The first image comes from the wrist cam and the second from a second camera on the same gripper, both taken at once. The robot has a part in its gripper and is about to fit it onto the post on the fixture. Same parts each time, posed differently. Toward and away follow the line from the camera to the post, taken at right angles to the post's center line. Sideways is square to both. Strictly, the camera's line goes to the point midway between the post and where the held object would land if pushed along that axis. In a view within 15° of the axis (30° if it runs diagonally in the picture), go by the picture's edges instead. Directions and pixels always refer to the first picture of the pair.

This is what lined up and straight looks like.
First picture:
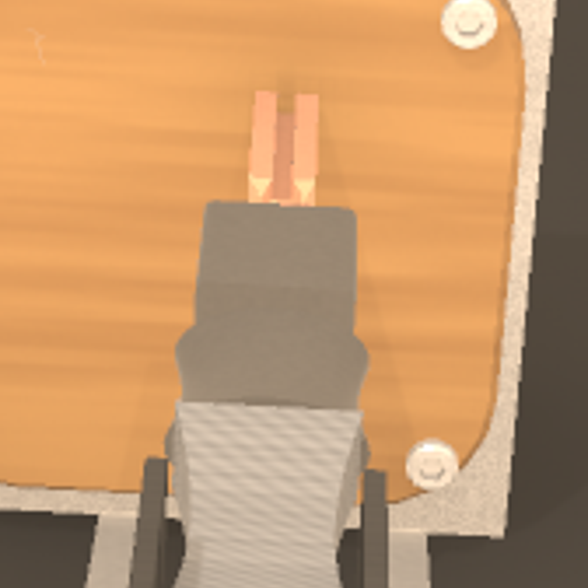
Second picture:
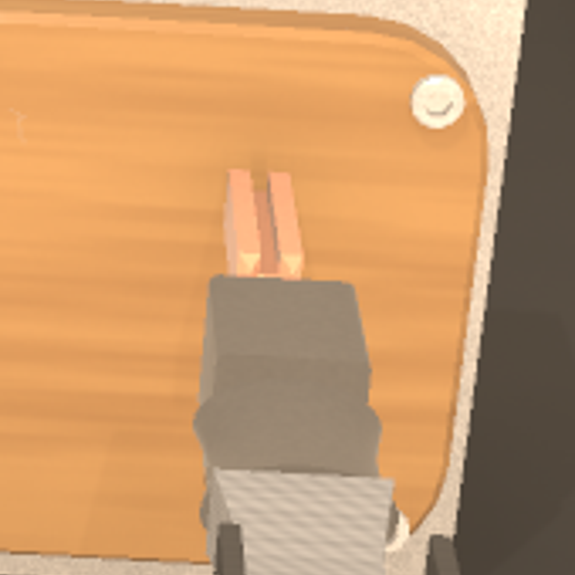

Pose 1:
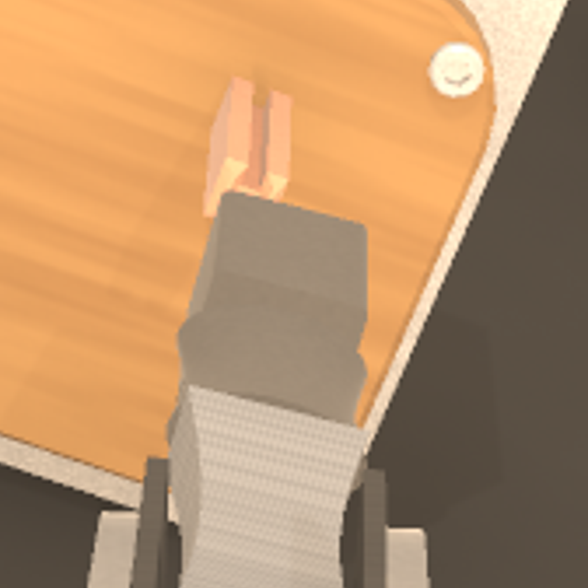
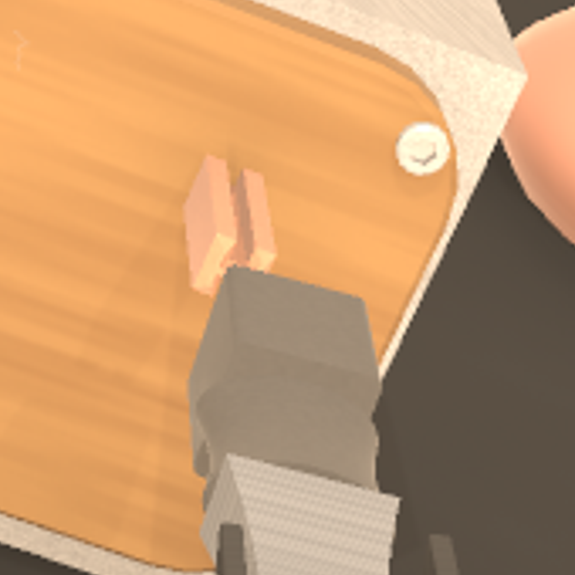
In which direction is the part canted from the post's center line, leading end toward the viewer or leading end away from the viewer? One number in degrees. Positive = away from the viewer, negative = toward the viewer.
-1.0
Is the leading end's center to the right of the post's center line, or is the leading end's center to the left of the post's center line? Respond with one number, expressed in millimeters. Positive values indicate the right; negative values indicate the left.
+2.7

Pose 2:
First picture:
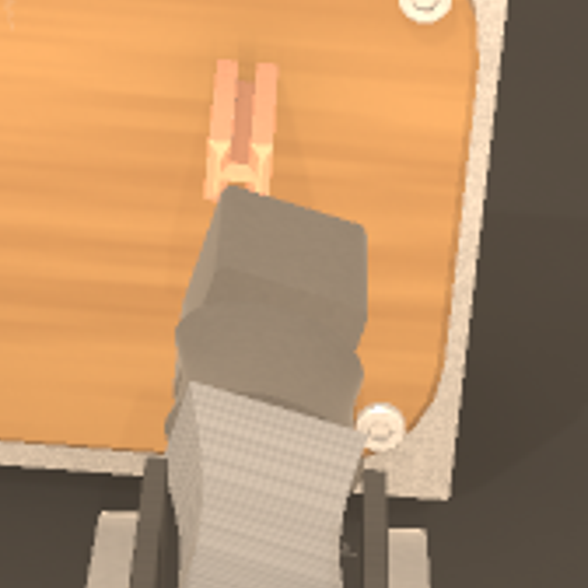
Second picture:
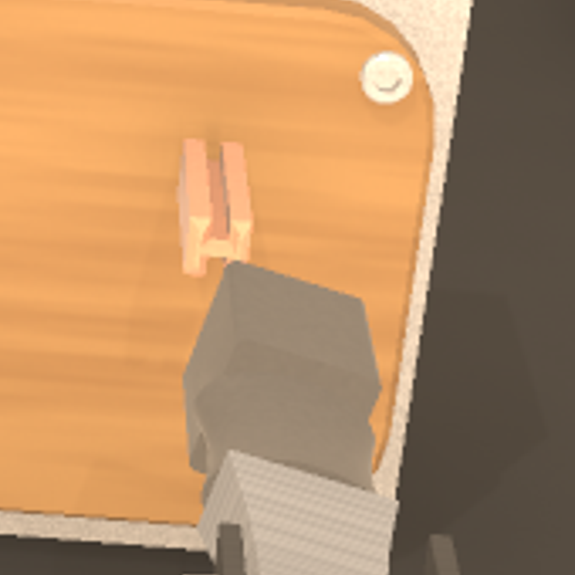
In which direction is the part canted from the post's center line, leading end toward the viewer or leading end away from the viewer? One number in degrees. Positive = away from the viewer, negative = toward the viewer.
-0.2
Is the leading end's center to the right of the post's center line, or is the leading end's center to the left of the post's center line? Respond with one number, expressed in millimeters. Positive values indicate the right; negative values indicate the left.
+3.4

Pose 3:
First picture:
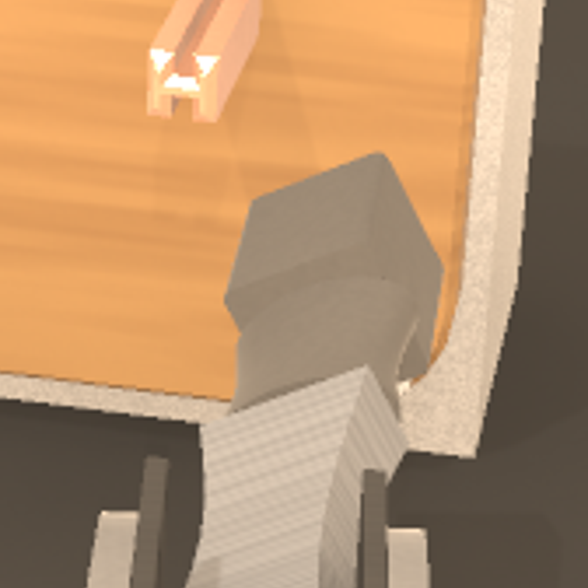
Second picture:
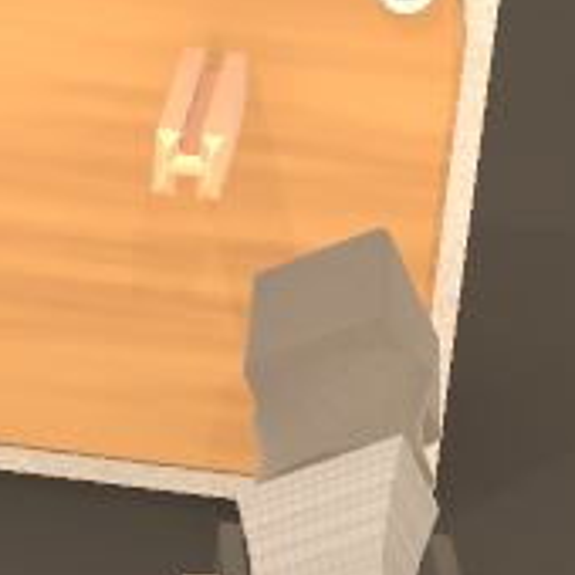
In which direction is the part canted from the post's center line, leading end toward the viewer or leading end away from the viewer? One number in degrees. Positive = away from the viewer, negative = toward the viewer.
-1.4
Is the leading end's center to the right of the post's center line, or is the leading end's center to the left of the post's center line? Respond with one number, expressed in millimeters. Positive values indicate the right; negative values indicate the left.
+16.3
